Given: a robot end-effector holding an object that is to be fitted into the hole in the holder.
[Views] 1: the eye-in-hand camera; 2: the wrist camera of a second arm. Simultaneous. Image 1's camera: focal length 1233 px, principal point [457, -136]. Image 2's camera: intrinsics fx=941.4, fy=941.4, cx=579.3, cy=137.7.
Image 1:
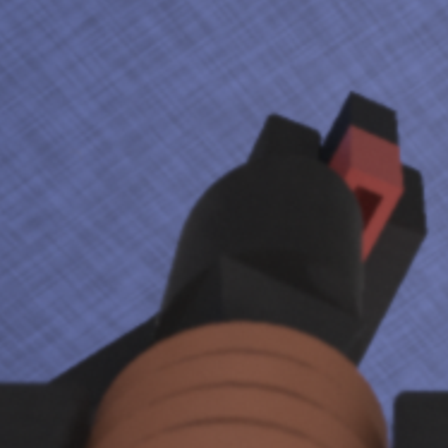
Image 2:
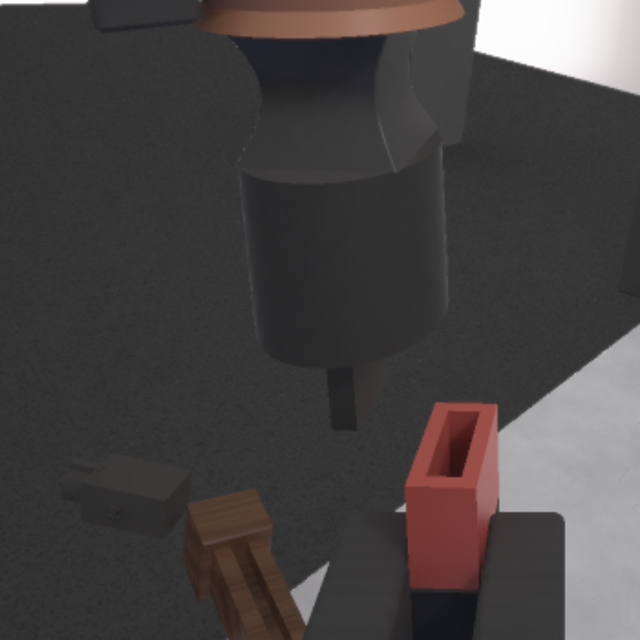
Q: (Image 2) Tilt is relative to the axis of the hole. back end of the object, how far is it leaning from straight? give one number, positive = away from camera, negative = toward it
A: -2°
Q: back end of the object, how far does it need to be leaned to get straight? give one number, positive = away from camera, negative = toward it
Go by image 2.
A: +2°
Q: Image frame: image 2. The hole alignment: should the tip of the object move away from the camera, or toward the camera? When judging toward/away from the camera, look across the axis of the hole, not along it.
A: Toward
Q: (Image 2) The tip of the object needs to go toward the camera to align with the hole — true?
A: Yes
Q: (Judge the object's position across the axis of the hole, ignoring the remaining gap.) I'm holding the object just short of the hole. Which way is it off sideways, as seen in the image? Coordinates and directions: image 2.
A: Left.
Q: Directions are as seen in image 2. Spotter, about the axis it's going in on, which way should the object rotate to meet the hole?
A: Counterclockwise
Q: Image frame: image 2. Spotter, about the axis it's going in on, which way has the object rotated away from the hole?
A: Clockwise
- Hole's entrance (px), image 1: [347, 232]
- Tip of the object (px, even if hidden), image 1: [276, 197]
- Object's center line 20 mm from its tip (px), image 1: [262, 295]
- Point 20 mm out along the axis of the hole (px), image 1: [347, 327]
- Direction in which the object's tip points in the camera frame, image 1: [-0.07, -0.25, 0.96]
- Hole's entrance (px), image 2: [454, 441]
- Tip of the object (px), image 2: [362, 401]
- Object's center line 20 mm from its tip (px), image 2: [349, 233]
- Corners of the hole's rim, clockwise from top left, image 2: [448, 410], [479, 411], [461, 477], [425, 476]
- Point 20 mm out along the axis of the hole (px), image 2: [448, 270]
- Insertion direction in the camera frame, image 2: [0.00, 0.97, 0.24]
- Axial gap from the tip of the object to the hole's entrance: 3.3 mm
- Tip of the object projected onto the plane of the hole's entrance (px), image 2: [363, 428]
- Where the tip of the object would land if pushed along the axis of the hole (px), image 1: [278, 184]
